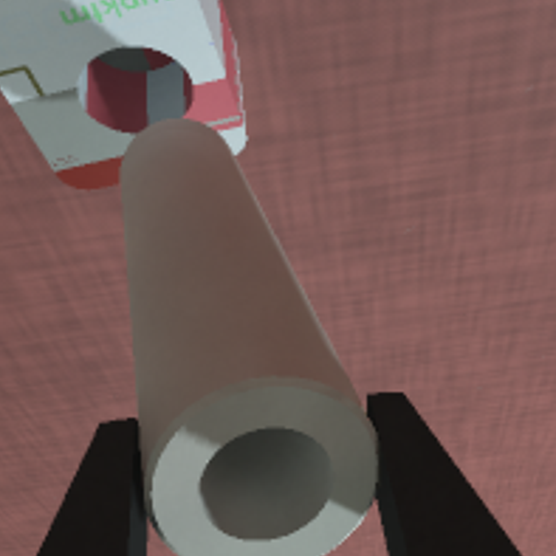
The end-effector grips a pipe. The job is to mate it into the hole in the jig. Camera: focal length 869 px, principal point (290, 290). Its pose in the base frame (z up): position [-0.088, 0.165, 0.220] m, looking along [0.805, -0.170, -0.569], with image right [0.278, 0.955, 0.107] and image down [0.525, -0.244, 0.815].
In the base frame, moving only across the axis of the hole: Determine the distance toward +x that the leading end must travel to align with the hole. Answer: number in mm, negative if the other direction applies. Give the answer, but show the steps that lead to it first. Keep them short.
Move to the right ≈ -10.0 mm, along [0.38, 0.93, 0.00]
Move away from the viewer ≈ -2.8 mm, along [0.93, -0.38, 0.00]
x: -10.0 × 0.38 + -2.8 × 0.93 = -6.4 mm
Answer: -6.4
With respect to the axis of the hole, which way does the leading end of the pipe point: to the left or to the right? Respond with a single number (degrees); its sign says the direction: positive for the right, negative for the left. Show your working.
Leading end at (179, 175)
50 mm back along its center line: (200, 250)
If it were straight, that would be at (187, 351)
The difference has a component of 13.0 px to the right
At about 5.0 px/mm, that's 13.0 / 5.0 = 2.6 mm
Its back end leans asin(2.6 / 50) = 3° that way, so its leading end points to the left
Answer: -3
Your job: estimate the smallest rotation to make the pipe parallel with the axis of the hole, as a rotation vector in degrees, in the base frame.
[14, 27, 0]
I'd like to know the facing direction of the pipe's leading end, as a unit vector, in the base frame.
[0.45, -0.24, -0.86]
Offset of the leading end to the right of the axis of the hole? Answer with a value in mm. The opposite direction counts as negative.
+10.0
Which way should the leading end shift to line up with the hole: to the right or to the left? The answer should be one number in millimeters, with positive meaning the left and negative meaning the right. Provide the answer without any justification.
+10.0
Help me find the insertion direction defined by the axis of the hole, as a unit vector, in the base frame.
[0.00, 0.00, -1.00]
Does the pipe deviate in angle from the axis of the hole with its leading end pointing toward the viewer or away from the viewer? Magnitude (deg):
30° away
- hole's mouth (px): (136, 92)
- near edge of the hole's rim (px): (134, 46)
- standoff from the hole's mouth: 26.3 mm
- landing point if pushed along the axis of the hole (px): (175, 100)
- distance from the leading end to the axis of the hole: 10.4 mm
